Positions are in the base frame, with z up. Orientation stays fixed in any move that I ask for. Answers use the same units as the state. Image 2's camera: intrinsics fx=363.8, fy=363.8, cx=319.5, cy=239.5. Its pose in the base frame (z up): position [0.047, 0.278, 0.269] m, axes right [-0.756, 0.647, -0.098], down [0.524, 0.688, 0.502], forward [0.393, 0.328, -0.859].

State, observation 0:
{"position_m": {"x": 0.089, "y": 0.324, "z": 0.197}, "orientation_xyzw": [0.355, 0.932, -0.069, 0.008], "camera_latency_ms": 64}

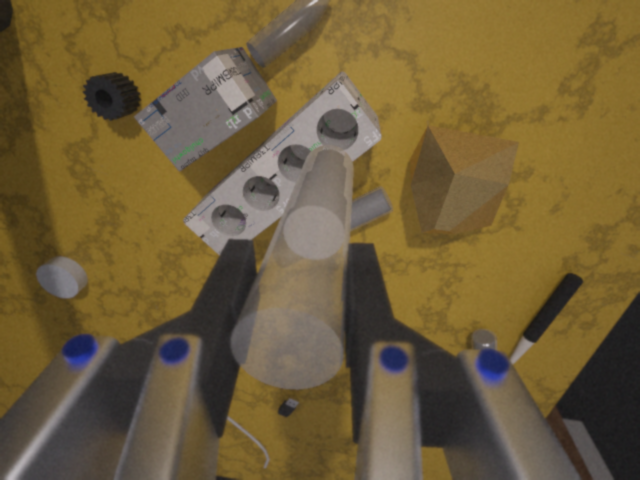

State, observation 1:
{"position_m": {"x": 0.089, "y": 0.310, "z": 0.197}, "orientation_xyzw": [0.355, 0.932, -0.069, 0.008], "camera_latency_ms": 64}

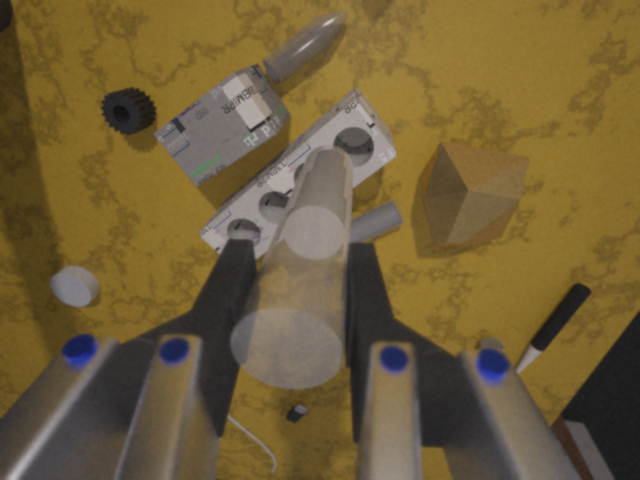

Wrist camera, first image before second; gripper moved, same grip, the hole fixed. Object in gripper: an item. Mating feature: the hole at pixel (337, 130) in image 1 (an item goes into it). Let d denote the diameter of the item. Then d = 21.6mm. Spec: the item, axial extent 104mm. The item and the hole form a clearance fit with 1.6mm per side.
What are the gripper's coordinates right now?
{"x": 0.089, "y": 0.310, "z": 0.197}
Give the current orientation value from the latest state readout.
[0.355, 0.932, -0.069, 0.008]
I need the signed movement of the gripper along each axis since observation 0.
{"x": 0.000, "y": -0.014, "z": 0.000}
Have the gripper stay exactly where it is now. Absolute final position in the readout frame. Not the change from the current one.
{"x": 0.089, "y": 0.310, "z": 0.197}
